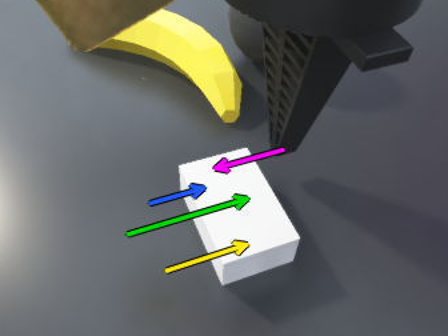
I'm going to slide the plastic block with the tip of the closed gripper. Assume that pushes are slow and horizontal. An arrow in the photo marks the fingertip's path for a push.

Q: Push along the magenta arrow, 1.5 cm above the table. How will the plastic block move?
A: It slides, and turns counterclockwise by about 30° (seen from above).
